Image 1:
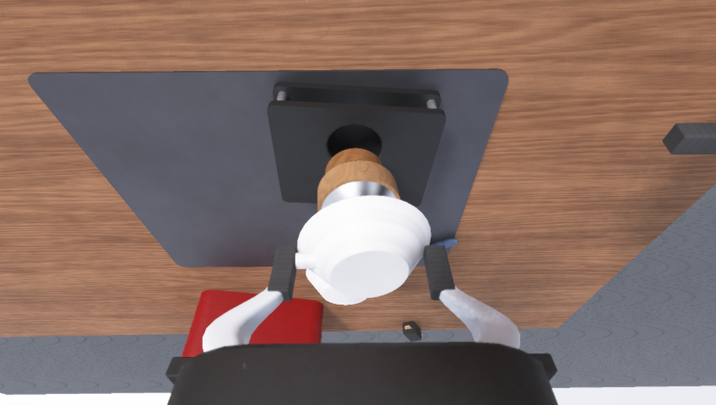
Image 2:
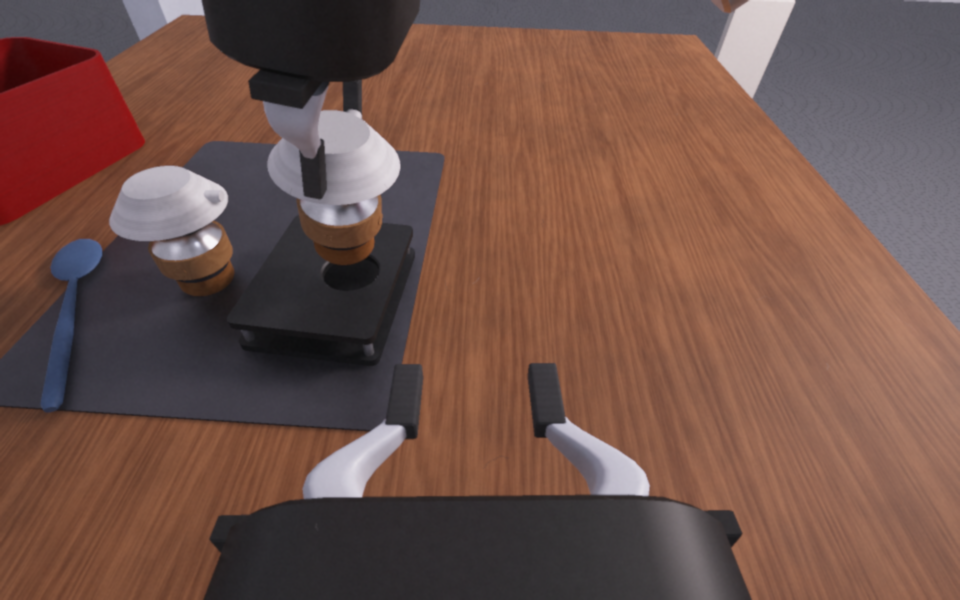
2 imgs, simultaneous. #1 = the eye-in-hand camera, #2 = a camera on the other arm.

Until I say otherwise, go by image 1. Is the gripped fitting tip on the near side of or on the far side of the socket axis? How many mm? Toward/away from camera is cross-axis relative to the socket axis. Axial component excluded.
0.1 mm to the far side
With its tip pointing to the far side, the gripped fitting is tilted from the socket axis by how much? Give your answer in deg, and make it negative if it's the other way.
+7
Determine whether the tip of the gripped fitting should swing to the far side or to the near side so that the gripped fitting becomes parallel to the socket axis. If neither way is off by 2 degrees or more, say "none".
near side
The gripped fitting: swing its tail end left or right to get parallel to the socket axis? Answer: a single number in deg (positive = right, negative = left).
-6
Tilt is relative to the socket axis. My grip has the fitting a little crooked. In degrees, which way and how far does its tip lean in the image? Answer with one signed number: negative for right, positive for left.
6°
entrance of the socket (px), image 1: (354, 148)
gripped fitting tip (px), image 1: (354, 171)
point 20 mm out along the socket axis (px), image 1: (354, 172)
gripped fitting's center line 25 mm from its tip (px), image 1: (358, 202)
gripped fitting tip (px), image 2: (344, 244)
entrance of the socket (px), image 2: (350, 270)
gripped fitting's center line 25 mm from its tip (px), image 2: (340, 209)
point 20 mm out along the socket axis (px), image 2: (344, 242)
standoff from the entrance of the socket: 18.8 mm
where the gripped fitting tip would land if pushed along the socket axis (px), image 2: (350, 270)
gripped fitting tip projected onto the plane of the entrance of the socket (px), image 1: (354, 148)
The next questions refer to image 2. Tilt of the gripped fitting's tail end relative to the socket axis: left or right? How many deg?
4 degrees right
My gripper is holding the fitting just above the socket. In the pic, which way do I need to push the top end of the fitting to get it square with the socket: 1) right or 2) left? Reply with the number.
2
